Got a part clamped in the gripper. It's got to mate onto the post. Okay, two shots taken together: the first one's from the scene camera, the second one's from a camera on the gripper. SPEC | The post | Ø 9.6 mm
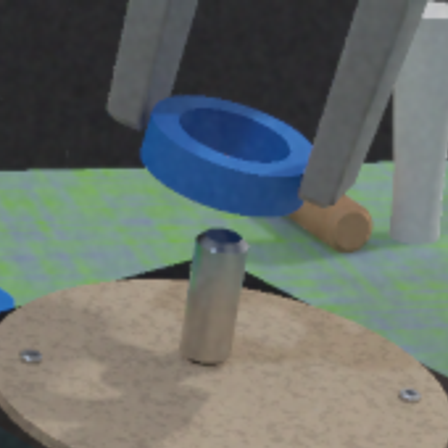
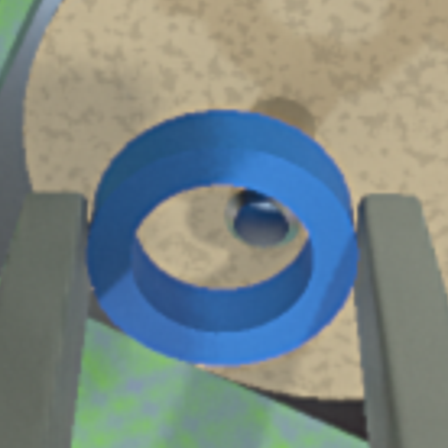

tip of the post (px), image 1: x=223, y=235
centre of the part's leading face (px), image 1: x=222, y=176
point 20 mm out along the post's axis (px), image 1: x=240, y=128
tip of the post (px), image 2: x=261, y=225
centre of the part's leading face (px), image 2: x=222, y=218
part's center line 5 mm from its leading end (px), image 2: x=222, y=244
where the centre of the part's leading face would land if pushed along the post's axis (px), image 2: x=232, y=180
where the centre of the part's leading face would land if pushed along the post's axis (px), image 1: x=215, y=219
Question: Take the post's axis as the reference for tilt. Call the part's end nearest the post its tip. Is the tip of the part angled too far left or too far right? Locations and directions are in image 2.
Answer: Too far left
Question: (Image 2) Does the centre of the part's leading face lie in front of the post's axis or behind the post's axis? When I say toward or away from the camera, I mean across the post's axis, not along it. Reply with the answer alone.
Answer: in front
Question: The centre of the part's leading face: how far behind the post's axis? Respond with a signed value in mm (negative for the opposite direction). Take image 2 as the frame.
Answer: -6
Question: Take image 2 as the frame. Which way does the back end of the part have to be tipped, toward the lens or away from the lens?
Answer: Away from the lens
